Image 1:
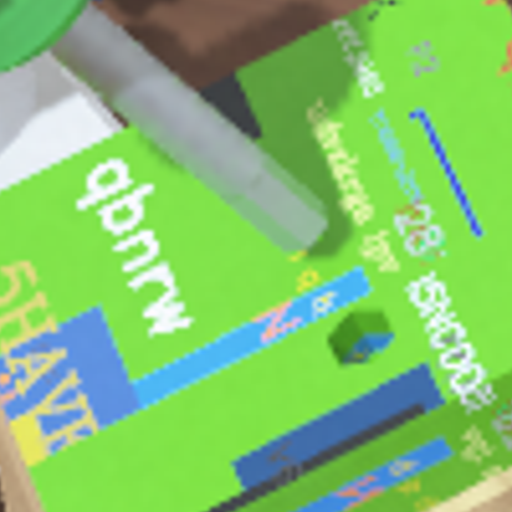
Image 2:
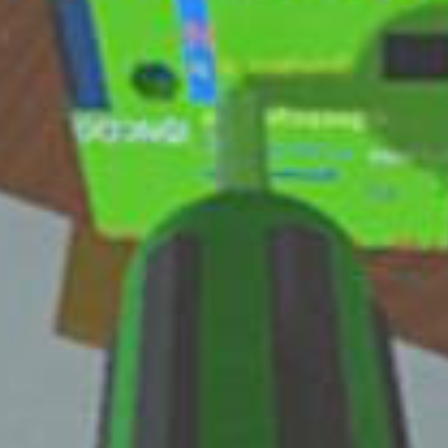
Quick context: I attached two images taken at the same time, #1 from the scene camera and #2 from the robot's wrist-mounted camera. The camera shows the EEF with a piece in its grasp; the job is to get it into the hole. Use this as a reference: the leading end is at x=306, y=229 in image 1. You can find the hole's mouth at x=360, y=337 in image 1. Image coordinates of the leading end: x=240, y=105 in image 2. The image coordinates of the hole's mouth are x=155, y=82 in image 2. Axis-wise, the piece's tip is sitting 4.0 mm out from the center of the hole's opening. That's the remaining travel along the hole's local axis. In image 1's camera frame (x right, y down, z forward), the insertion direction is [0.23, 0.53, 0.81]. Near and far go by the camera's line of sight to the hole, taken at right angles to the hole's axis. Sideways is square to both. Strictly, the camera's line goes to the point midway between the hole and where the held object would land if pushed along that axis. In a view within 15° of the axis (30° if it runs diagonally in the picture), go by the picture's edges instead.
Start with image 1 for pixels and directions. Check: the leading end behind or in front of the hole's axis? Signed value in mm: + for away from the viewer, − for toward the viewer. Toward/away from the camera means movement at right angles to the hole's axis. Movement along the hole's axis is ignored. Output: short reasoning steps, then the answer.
Image 1: leading end at x=306, y=229, hole at x=360, y=337
Image 2: leading end at x=240, y=105, hole at x=155, y=82
Let g be the gap along the axis, d the offset away from image 1's camera, and s the offset to the right in image 1
s ≈ 1.1 mm
In image 1 it looks 10.8 mm out along the axis: 0.62 g + 0.79 d = 10.8
In image 2 it looks -0.3 mm out along the axis: 0.65 g - 0.34 d + 0.68 s = -0.3
Solving: g = 3.9 mm, d = 10.6 mm
Answer: 10.6
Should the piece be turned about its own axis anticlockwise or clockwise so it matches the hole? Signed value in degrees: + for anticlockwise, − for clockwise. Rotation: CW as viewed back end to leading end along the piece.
5
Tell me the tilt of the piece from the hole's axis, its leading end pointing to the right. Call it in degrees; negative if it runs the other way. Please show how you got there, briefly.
Leading end at x=306, y=229
30 mm back along its center line: x=94, y=49
If it were straight, that would be at x=186, y=41
The difference has a component of 82.6 px to the left
At about 11.73 px/mm, that's 82.6 / 11.73 = 7.0 mm
Its back end leans asin(7.0 / 30) = 13° that way, so its leading end points to the right
Answer: 13
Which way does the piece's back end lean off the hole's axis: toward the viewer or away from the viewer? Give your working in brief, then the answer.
Leading end at x=306, y=229
30 mm back along its center line: x=94, y=49
If it were straight, that would be at x=186, y=41
The difference has a component of 53.5 px away from the viewer
At about 8.76 px/mm, that's 53.5 / 8.76 = 6.1 mm
Its back end leans asin(6.1 / 30) = 12° that way, so its leading end points toward the viewer
Answer: away
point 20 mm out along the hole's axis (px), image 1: x=283, y=216
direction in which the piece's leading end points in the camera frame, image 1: [0.52, 0.51, 0.68]
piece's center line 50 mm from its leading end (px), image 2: x=248, y=350
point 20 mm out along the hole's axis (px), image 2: x=122, y=203
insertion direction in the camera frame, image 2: [0.15, -0.83, 0.54]
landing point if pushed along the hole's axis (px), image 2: x=245, y=82
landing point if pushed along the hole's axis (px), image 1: x=321, y=253
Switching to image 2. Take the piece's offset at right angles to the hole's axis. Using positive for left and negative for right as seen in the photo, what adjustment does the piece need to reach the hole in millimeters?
+10.1 mm
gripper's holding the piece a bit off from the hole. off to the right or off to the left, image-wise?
to the right
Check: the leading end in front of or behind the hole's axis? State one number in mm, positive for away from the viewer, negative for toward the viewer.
-3.4
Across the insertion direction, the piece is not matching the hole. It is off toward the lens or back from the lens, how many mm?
Toward the lens, 3.4 mm.
